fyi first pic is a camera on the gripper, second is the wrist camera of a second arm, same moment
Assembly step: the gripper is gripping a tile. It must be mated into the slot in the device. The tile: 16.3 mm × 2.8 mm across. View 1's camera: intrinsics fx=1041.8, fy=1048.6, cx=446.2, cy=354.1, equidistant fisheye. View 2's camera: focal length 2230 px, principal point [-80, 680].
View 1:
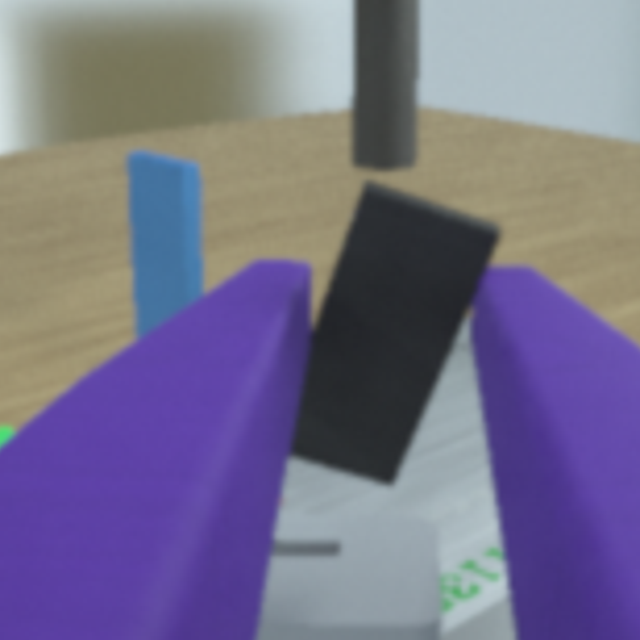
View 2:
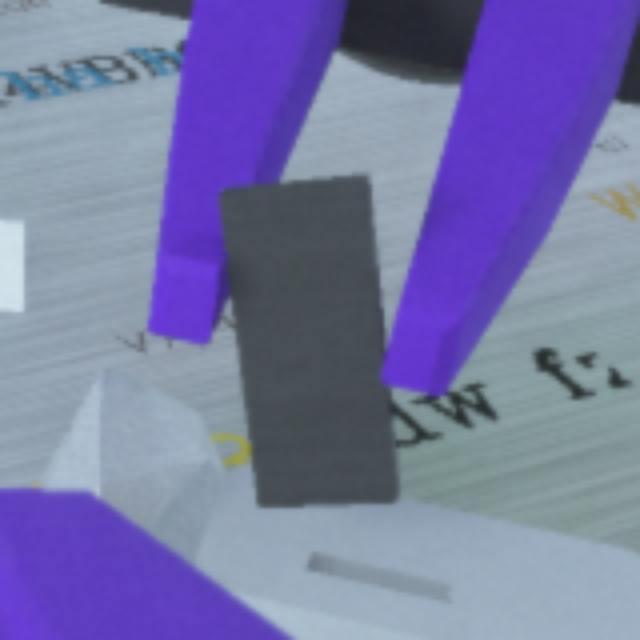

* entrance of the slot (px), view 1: [274, 547]
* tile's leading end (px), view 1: [333, 464]
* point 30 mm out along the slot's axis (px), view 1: [267, 331]
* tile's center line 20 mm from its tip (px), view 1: [382, 337]
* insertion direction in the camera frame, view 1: [-0.04, 0.94, 0.35]
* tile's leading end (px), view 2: [328, 501]
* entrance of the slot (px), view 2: [379, 577]
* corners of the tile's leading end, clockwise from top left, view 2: [262, 499], [400, 493], [397, 503], [257, 509]
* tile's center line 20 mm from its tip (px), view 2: [310, 339]
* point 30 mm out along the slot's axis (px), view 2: [432, 367]
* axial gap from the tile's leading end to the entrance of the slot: 0.011 m
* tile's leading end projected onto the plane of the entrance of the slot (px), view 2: [312, 575]
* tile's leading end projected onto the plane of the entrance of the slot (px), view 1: [334, 538]
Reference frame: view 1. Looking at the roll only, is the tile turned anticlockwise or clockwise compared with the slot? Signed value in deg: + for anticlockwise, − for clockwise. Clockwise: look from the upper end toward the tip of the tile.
0
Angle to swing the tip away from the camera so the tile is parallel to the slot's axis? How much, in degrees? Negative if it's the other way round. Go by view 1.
-12
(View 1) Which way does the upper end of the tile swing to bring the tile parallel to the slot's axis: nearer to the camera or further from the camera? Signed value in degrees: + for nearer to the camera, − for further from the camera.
-12
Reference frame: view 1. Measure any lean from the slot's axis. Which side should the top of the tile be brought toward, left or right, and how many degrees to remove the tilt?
Left, 17°
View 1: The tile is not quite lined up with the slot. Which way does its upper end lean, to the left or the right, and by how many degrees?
To the right, 17°
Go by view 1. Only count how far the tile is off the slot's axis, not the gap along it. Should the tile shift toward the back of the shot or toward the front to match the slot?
Toward the front
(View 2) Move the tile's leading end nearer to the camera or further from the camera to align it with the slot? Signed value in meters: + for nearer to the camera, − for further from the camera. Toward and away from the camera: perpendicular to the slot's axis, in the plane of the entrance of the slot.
-0.003
